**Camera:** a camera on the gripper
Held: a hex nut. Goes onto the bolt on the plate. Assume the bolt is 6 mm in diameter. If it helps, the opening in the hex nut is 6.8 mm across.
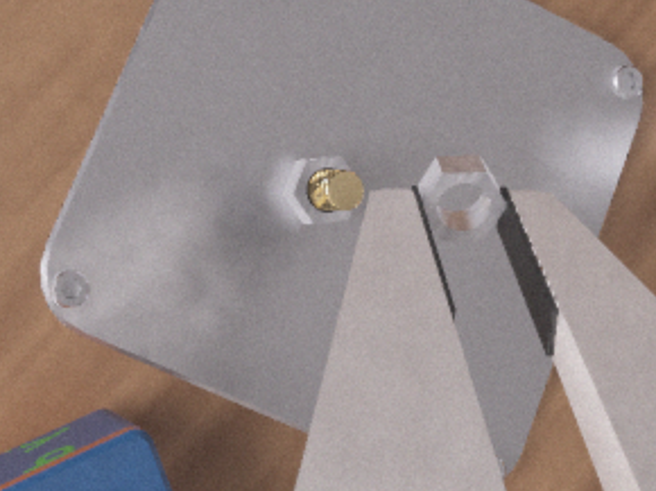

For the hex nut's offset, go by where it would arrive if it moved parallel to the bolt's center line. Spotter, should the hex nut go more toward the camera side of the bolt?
Yes
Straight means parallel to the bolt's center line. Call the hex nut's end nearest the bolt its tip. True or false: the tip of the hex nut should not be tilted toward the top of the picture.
True
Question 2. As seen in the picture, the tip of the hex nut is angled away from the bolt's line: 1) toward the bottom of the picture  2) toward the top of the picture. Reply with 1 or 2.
2
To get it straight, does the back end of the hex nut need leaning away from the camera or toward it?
Away from the camera
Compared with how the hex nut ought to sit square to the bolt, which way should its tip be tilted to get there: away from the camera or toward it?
Toward it
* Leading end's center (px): (456, 188)
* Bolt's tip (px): (345, 190)
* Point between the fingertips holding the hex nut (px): (457, 206)
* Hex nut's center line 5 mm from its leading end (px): (463, 206)
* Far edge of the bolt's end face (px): (364, 190)
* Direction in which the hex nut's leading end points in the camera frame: [-0.02, -0.35, 0.94]
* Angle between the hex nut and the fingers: 0°
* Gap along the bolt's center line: 27.5 mm
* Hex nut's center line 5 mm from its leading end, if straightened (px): (474, 188)
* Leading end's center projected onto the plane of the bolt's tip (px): (373, 187)
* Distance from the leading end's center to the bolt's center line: 4.4 mm
